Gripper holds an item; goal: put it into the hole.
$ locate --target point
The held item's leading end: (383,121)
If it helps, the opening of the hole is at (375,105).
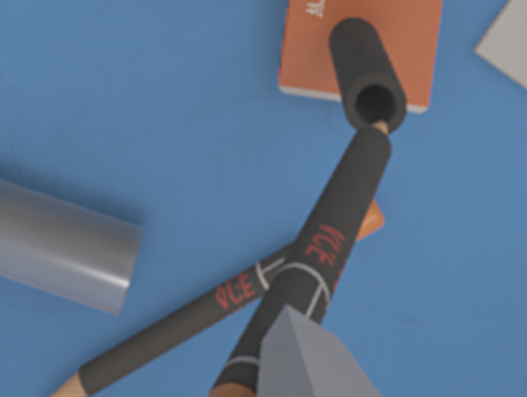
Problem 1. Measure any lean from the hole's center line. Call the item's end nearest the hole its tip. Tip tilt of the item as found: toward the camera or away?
As found, the tip is tilted 7.8° away from the camera.
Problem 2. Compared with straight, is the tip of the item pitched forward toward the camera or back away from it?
The tip is pitched back away from the camera.
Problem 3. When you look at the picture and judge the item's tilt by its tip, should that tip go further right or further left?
The tip should go further left.
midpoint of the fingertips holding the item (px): (262,389)
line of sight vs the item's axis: 19.8°
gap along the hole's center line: 8 mm
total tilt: 16.4°
